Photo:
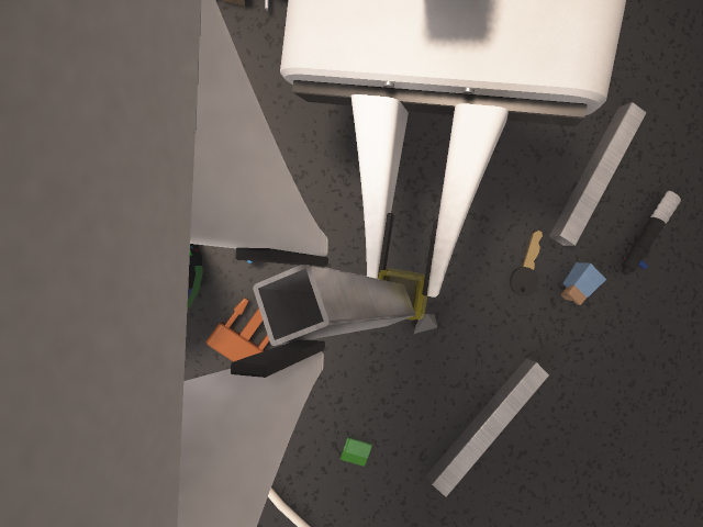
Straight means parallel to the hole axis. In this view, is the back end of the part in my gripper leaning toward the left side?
Yes

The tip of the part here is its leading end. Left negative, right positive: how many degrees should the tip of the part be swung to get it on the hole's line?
-2°

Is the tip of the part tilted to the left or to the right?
The tip is tilted to the right.

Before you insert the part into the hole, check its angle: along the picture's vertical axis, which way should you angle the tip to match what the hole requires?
Up

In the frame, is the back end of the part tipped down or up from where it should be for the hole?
up

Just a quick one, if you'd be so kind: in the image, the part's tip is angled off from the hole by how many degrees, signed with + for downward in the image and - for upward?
+3°

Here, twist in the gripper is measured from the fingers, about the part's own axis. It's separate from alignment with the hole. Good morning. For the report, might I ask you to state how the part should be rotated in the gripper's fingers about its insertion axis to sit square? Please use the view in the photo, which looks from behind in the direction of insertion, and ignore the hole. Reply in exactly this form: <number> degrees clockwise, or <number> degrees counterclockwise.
23 degrees clockwise

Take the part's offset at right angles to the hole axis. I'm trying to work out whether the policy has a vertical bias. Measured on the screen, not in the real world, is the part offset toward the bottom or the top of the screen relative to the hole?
Bottom

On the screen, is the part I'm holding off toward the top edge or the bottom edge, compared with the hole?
bottom

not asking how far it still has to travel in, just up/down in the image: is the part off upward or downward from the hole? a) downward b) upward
a

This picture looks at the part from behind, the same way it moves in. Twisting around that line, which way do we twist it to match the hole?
Clockwise.

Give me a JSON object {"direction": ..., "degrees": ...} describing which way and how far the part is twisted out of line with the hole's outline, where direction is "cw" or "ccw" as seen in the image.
{"direction": "ccw", "degrees": 31}

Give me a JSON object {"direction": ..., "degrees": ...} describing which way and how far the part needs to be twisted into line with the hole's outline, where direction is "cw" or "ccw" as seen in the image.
{"direction": "cw", "degrees": 31}
